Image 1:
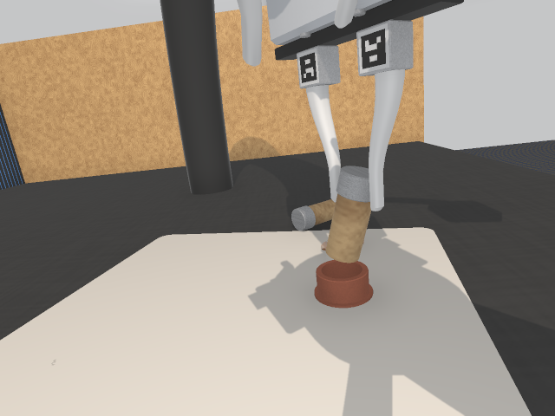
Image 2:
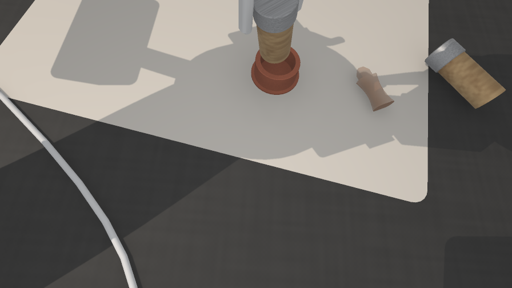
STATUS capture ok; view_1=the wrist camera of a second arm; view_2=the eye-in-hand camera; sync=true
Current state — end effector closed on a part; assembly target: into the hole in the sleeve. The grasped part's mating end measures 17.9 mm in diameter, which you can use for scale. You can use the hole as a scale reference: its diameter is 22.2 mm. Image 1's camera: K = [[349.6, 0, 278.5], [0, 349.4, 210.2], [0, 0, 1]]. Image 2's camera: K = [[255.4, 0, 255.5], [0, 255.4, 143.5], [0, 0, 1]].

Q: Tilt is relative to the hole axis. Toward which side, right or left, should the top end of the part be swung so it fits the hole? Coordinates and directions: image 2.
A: right

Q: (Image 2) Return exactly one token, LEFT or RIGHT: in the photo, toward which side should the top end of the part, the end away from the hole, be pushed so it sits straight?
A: RIGHT

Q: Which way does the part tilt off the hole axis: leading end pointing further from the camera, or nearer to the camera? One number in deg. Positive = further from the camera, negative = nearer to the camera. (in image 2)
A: 15

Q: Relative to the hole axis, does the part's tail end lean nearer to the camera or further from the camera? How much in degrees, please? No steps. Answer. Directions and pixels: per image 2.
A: nearer, 15°

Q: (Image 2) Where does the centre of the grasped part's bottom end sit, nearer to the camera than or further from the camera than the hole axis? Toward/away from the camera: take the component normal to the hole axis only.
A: nearer

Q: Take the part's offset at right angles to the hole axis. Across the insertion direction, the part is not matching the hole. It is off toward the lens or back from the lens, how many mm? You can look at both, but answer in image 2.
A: Toward the lens, 1.1 mm.
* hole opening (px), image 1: [341, 269]
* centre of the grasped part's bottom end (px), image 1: [342, 253]
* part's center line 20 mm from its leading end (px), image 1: [350, 219]
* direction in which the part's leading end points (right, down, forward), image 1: [-0.13, 0.91, 0.39]
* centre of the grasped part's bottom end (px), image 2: [274, 48]
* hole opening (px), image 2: [278, 60]
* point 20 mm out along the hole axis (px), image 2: [283, 36]
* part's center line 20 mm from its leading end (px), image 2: [274, 29]
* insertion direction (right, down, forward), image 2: [-0.07, 0.34, 0.94]
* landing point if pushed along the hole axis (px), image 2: [272, 60]
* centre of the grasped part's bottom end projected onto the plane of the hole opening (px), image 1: [343, 272]
